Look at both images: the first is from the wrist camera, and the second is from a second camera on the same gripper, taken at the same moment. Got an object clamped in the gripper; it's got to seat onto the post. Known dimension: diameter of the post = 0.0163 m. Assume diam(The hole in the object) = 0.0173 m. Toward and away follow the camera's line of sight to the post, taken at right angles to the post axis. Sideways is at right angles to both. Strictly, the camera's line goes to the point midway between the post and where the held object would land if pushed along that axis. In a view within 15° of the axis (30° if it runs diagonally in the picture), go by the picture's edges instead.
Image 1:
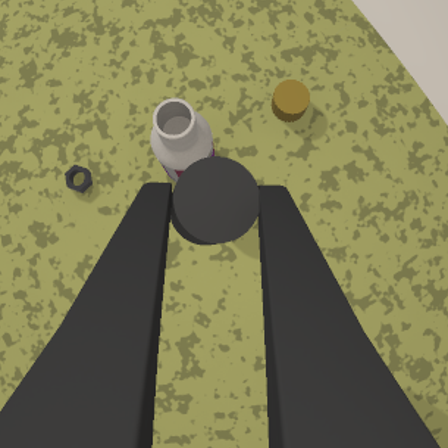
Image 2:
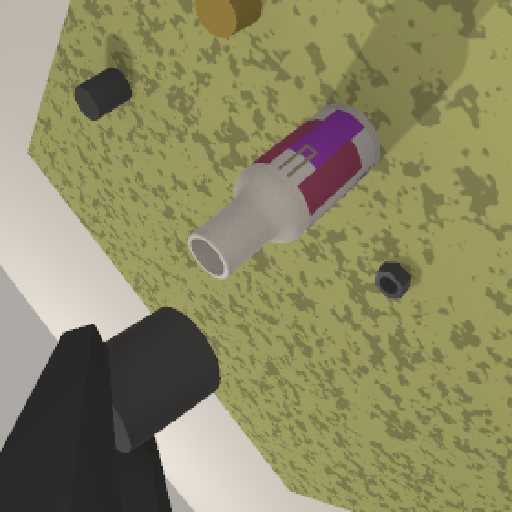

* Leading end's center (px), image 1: [205, 209]
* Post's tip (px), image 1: [173, 118]
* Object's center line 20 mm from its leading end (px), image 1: [216, 200]
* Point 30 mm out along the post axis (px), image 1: [162, 88]
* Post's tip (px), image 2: [207, 257]
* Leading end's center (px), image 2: [187, 349]
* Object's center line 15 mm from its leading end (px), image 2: [128, 388]
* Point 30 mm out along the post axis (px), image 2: [129, 321]
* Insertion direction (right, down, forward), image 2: [0.75, -0.59, 0.31]
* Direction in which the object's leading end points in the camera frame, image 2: [0.80, -0.45, 0.41]
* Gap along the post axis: 35 mm
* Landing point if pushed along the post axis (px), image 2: [296, 251]
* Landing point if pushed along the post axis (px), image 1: [210, 220]
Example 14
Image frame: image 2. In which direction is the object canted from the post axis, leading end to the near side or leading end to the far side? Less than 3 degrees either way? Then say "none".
Far side
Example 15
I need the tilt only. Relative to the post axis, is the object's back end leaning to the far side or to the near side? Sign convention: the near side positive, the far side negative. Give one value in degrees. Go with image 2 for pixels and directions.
7.2
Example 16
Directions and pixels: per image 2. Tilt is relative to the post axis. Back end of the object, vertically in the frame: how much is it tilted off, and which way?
7.3°, up
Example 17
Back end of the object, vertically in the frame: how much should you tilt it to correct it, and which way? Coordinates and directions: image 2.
7.3°, down
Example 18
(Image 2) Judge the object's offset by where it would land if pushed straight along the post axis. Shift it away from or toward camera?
Away
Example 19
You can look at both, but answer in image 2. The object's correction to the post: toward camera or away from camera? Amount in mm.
Away from camera, 38 mm.
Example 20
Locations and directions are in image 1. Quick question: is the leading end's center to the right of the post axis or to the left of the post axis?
Right
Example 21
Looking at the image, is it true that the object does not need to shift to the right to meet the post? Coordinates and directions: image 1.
Yes
